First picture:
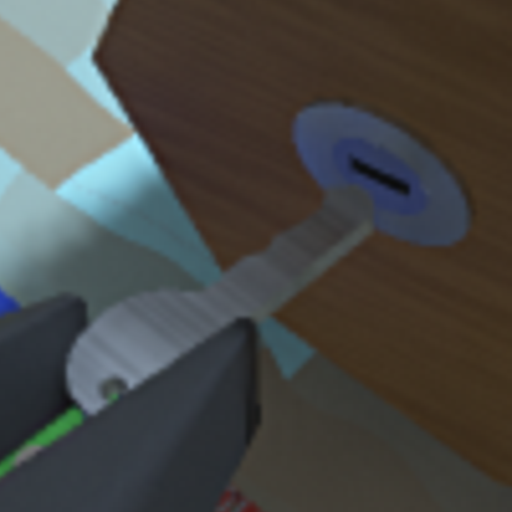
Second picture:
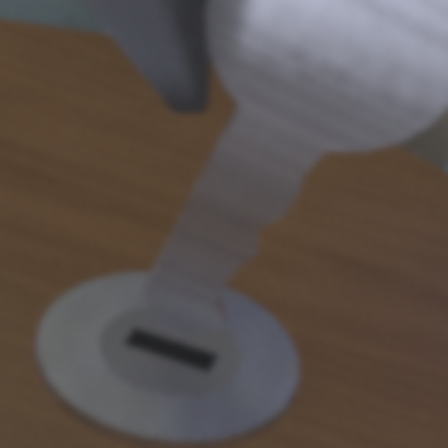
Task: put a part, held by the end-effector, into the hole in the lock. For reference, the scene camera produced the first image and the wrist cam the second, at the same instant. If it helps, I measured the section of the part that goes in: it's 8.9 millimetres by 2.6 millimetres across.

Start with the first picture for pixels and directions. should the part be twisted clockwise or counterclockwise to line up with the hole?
clockwise

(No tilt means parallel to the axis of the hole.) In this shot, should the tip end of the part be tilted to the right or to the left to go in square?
It should be tilted to the left.

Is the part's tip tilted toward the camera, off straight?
Yes.

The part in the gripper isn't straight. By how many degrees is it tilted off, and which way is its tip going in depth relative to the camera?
6°, tip toward the camera

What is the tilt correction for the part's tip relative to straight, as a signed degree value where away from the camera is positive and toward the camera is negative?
+6°
